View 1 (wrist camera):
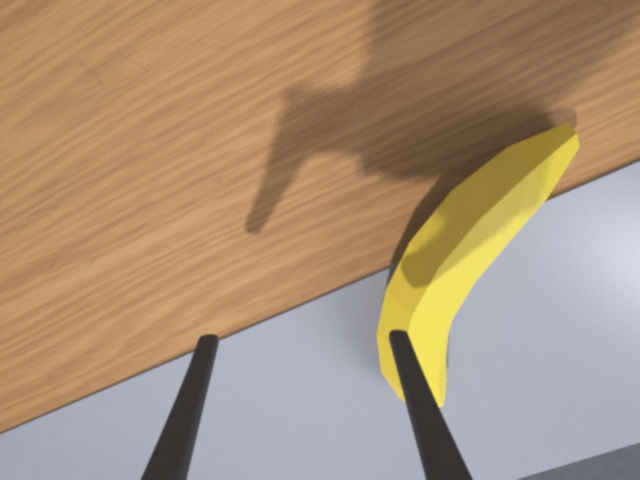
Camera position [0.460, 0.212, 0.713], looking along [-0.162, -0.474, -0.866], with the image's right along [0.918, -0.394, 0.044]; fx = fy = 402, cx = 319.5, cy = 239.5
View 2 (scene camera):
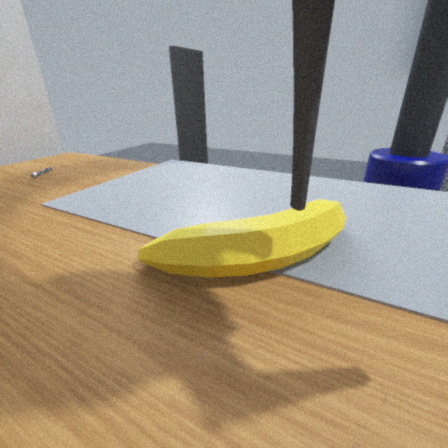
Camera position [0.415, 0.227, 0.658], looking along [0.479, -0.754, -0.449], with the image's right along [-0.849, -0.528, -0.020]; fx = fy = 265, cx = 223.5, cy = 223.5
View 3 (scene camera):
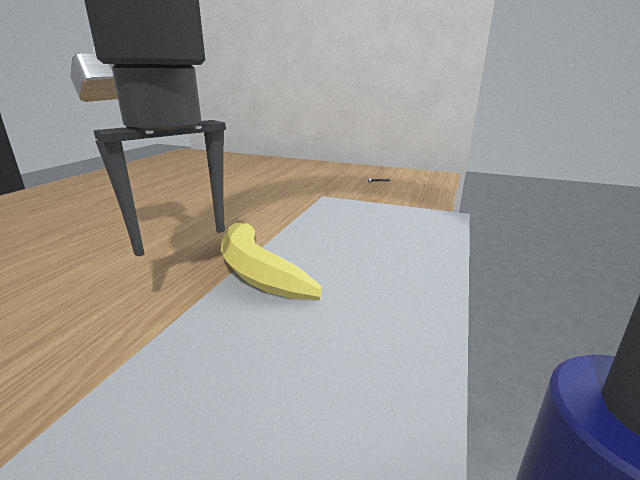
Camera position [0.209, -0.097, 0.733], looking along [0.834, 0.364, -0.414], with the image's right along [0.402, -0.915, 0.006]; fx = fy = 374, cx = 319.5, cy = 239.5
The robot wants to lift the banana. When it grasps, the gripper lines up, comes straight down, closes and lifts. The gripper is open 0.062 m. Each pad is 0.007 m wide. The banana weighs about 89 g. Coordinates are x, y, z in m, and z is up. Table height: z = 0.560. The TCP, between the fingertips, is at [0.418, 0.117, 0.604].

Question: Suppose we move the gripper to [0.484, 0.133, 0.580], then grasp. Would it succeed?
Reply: No

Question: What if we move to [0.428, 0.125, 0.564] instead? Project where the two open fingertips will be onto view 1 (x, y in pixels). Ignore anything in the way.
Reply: [243, 252] and [385, 250]

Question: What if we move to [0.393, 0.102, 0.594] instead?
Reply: [187, 366] and [337, 362]

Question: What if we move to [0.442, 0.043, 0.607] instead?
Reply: [352, 440] and [493, 435]

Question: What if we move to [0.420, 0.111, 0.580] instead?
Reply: [239, 306] and [386, 303]
